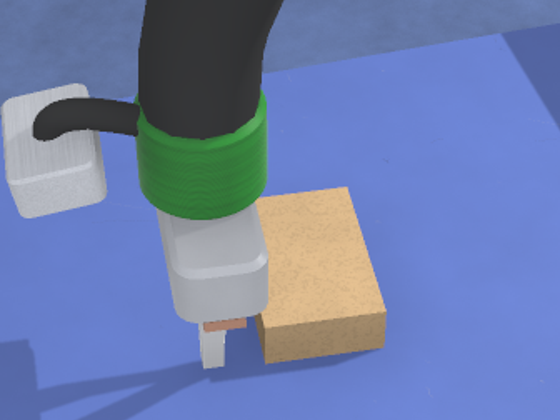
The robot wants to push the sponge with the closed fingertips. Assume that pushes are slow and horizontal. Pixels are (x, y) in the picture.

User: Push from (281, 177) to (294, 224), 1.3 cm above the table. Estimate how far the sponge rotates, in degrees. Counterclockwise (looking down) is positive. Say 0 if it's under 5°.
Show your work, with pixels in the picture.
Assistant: In the picture, it goes mostly down.
The center of mass is at (307, 272).
The push's line passes through the center of mass.
Pushing down, through the center of mass, slides it with almost no turn.
Answer: 0
